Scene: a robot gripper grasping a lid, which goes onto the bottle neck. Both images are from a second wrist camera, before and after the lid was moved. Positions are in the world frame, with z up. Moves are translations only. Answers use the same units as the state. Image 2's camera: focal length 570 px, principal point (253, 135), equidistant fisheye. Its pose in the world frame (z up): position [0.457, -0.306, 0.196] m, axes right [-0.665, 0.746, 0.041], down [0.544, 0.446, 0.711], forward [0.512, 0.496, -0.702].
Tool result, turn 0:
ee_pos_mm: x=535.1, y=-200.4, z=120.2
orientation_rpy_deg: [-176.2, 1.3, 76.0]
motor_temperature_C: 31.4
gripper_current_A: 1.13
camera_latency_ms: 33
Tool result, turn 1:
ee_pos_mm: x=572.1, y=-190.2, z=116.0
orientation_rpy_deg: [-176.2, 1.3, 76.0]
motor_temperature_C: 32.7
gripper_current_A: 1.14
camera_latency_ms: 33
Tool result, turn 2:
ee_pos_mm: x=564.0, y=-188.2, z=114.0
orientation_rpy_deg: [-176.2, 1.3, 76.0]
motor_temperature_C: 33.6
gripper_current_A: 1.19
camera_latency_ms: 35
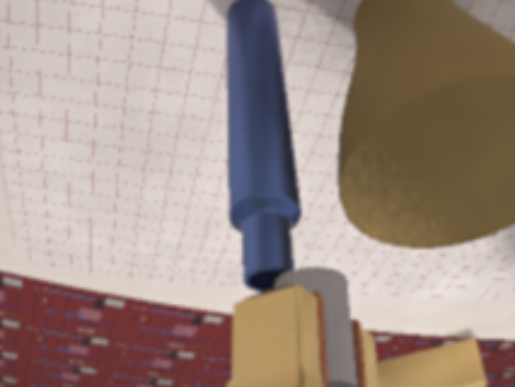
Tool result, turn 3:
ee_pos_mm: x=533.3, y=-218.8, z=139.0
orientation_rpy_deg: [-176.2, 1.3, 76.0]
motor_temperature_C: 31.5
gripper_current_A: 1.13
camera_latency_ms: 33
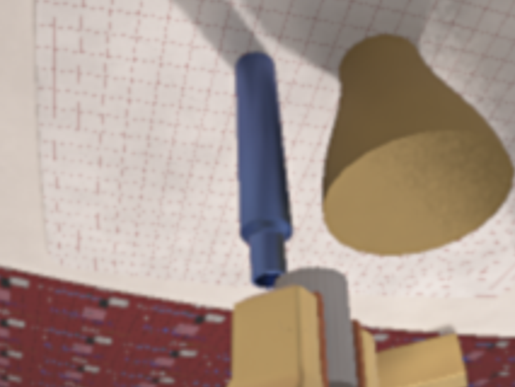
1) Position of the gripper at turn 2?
x=564.0, y=-188.2, z=114.0

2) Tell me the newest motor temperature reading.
31.5 C

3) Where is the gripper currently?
x=533.3, y=-218.8, z=139.0

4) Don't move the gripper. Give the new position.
x=533.3, y=-218.8, z=139.0
